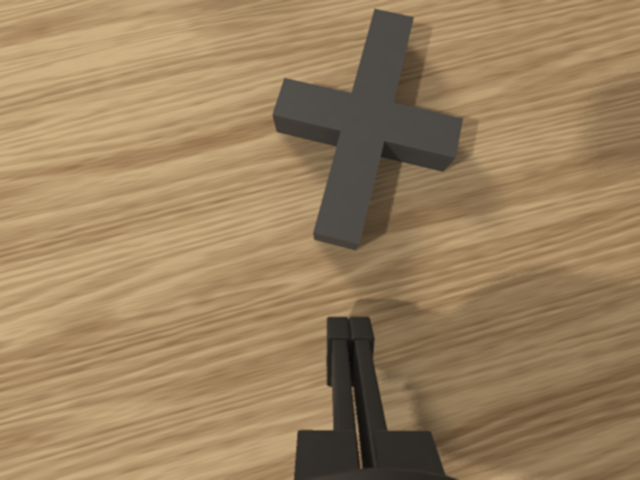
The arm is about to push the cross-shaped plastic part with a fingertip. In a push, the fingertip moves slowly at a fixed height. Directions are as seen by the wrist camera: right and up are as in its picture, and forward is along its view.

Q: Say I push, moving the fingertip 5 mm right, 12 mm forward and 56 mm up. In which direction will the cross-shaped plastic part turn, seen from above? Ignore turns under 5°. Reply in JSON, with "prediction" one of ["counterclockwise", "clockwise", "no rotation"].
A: {"prediction": "no rotation"}
